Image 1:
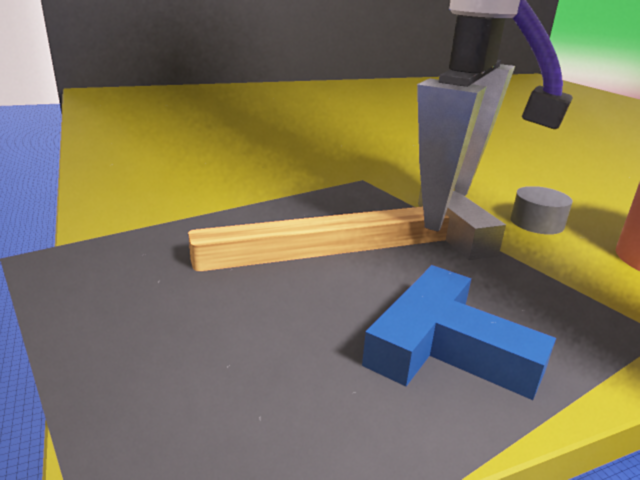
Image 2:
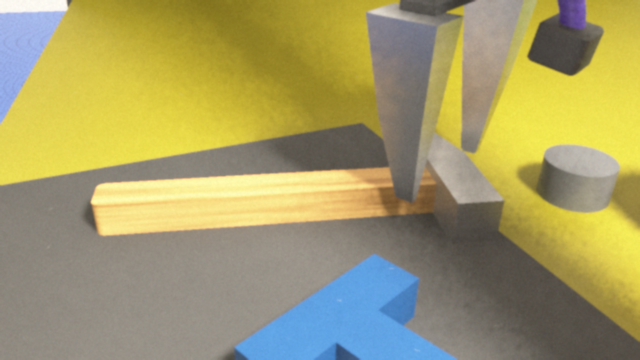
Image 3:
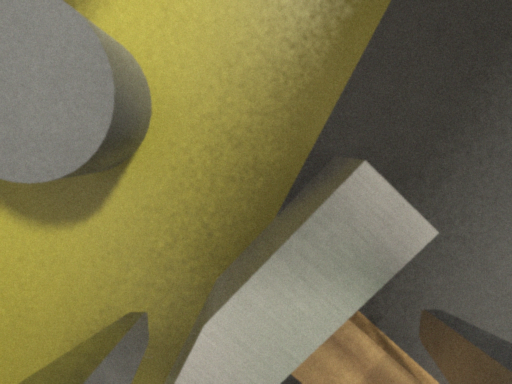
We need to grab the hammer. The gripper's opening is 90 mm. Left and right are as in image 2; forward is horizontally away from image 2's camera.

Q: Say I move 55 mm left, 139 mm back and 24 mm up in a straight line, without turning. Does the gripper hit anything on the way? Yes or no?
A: Yes
